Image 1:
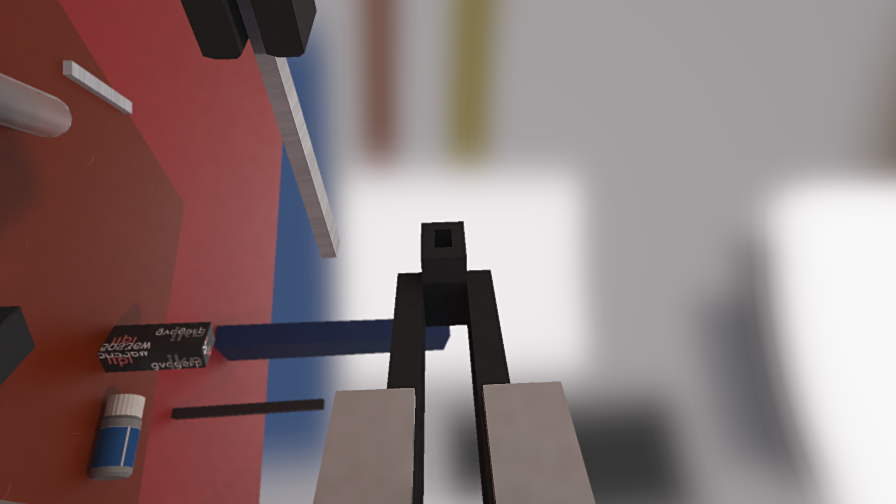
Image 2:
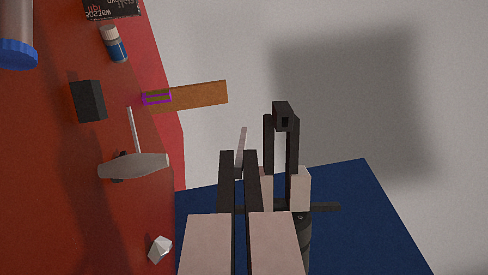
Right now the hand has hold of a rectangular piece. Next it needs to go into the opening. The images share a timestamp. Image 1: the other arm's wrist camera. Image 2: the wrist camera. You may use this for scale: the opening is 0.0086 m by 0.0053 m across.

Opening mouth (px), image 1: x=442, y=238
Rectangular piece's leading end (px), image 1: x=331, y=250
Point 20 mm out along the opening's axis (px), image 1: x=440, y=182
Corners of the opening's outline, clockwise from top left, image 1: x=434, y=229, x=451, y=228, x=452, y=246, x=434, y=247
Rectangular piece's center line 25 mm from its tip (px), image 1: x=307, y=174
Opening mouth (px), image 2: x=285, y=122
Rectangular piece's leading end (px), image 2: x=244, y=131
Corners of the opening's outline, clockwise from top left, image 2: x=281, y=117, x=288, y=117, x=288, y=127, x=281, y=127
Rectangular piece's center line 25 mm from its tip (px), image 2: x=242, y=142
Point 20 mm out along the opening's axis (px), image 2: x=289, y=132
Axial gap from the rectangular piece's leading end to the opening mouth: 2 mm
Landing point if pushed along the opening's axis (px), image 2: x=244, y=130
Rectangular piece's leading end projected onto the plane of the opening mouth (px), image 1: x=332, y=255
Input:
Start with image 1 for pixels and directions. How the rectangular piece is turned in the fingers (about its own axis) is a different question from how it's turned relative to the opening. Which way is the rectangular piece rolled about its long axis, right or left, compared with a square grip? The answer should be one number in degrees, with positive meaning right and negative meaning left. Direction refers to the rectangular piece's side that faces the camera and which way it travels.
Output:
-0.2
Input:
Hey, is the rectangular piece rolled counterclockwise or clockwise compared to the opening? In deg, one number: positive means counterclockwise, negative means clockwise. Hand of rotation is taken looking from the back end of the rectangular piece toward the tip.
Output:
0.0
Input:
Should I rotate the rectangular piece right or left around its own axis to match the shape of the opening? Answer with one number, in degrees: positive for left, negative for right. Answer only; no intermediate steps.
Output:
0.0
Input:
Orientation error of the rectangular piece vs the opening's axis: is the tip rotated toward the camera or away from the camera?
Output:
Toward
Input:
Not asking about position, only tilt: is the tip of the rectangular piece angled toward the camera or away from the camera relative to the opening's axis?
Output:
Toward
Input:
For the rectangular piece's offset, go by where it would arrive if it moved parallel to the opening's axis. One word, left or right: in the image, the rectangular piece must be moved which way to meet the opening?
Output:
right
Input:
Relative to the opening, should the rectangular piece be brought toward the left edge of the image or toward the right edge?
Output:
It should be brought toward the right edge.
